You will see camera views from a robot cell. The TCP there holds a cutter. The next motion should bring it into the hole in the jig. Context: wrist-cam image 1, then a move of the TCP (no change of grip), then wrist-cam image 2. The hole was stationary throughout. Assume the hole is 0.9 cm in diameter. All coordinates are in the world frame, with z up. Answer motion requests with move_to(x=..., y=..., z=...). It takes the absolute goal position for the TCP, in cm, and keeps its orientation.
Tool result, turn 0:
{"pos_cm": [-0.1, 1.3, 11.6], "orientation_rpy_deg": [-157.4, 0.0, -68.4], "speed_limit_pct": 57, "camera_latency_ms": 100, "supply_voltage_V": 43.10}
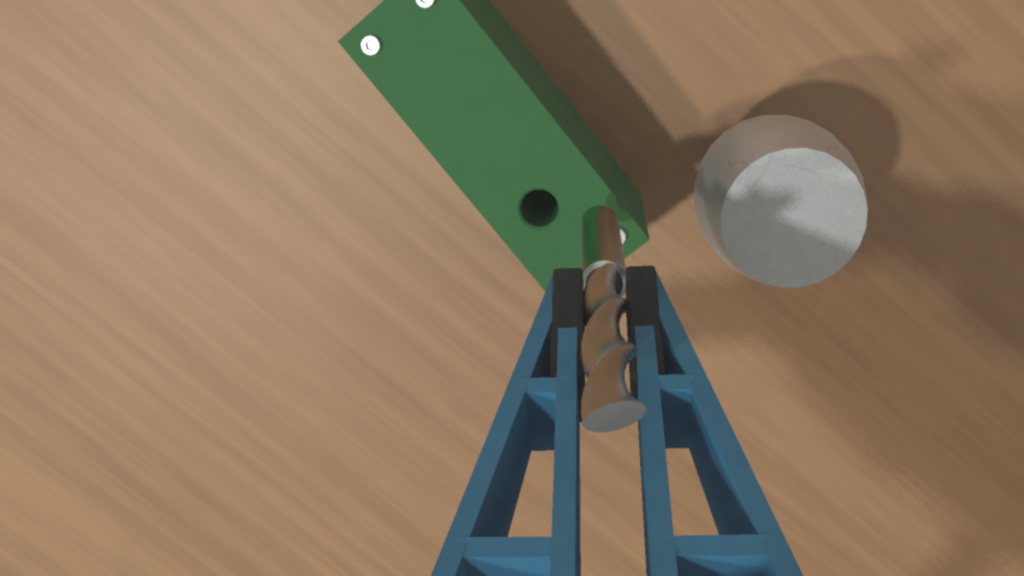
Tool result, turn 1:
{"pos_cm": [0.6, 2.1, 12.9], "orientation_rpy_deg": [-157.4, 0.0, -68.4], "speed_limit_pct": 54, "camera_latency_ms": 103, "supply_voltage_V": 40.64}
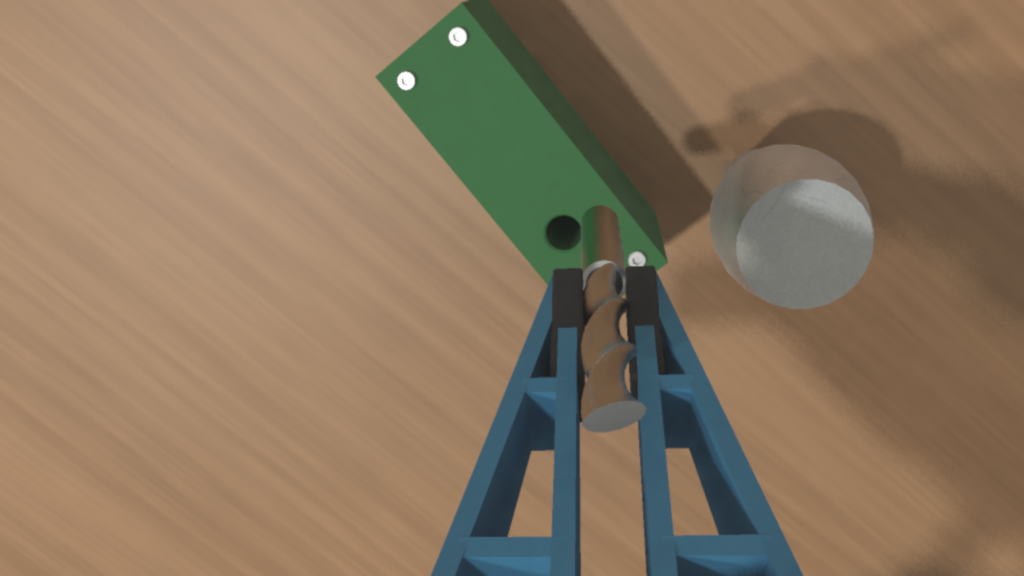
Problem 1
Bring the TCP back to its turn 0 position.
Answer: move_to(x=-0.1, y=1.3, z=11.6)
